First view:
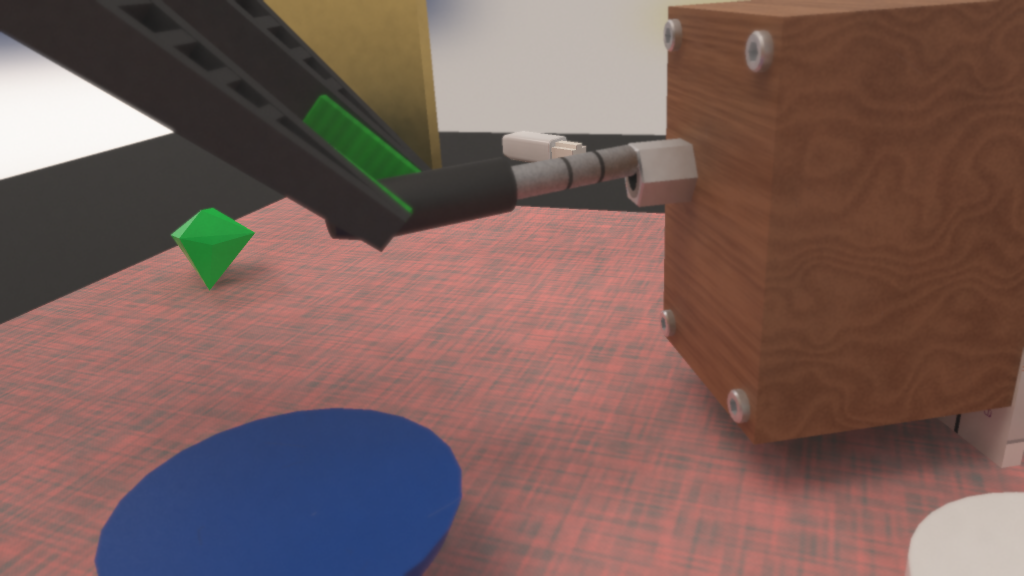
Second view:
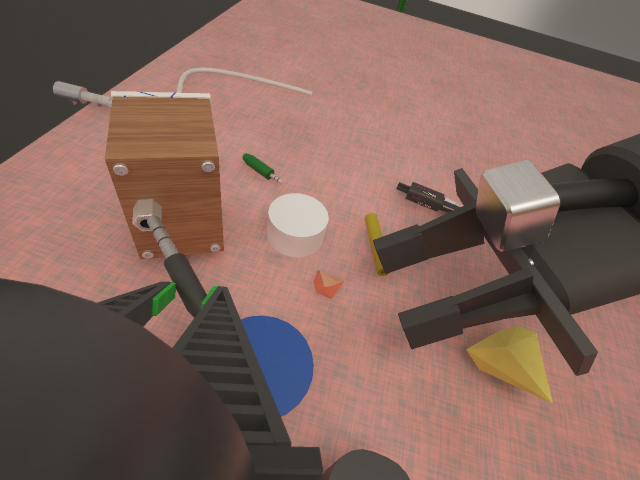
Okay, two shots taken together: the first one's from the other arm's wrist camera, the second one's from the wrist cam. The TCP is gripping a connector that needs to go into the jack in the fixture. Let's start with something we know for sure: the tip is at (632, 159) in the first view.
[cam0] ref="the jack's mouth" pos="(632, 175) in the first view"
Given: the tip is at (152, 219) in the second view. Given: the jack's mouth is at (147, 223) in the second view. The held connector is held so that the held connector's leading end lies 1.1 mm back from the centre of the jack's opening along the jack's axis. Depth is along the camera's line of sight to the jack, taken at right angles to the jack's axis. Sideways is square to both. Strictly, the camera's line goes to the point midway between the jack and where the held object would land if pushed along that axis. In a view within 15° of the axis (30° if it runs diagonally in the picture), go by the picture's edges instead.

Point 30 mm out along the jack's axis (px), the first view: (492, 189)
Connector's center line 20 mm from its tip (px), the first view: (549, 176)
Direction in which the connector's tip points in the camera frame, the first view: [0.88, -0.23, 0.42]
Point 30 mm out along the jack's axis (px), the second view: (146, 270)
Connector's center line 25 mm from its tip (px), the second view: (171, 253)
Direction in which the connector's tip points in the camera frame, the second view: [-0.56, -0.70, 0.44]
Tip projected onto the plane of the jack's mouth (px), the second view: (152, 217)
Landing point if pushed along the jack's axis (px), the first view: (637, 159)
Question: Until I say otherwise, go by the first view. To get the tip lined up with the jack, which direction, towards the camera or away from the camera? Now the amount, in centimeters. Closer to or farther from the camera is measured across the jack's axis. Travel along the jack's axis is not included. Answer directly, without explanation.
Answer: 0.4 cm away
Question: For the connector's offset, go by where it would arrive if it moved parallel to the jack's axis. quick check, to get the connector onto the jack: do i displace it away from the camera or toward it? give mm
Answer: away from the camera, 4 mm
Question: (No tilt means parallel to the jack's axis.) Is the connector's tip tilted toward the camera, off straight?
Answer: No.
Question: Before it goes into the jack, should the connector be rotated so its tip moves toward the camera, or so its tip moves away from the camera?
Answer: It should be rotated so its tip moves toward the camera.
